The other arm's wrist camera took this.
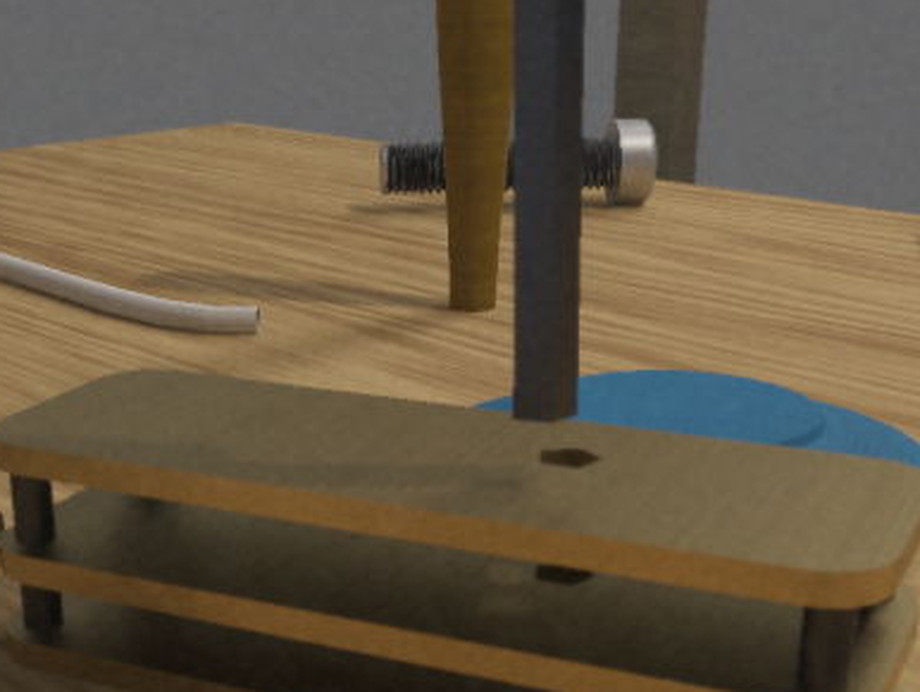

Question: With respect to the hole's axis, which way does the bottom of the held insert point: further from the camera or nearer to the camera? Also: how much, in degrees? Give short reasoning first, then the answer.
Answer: If it were straight, the held insert would be seen about 73° from end-on
It's seen about 76° from end-on
Its rear end leans 76 - 73 = 3° further from the camera, so its bottom points nearer to the camera
Answer: 3° nearer
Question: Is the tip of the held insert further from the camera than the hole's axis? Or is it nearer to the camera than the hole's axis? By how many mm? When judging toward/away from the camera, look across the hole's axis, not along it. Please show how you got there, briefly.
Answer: Bottom at [542, 415], hole at [568, 457]
Gap along the axis ≈ 6.7 mm
Pushed straight in, it lands at [540, 474]
Its miss has a component of 17.7 px nearer to the camera
Scale that way ≈ 2.87 px/mm
Offset = 17.7 / 2.87 = 6.2 mm
Answer: 6.2 mm nearer
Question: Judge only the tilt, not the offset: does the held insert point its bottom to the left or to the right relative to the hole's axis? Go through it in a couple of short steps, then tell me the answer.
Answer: Bottom at [542, 415]
30 mm back along its center line: [545, 121]
If it were straight, that would be at [553, 123]
The difference has a component of 8.7 px to the left
At about 10.12 px/mm, that's 8.7 / 10.12 = 0.9 mm
Its rear end leans asin(0.9 / 30) = 2° that way, so its bottom points to the right
Answer: right
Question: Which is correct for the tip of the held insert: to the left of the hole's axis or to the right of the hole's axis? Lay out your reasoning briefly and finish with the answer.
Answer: Bottom at [542, 415], hole at [568, 457]
Gap along the axis ≈ 6.7 mm
Pushed straight in, it lands at [540, 474]
Its miss has a component of 27.3 px to the left
Scale that way ≈ 9.2 px/mm
Offset = 27.3 / 9.2 = 3.0 mm
Answer: left
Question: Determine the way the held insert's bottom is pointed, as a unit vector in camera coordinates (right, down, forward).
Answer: [0.04, 0.94, 0.35]
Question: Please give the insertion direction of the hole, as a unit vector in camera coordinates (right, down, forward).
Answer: [0.02, 0.92, 0.40]
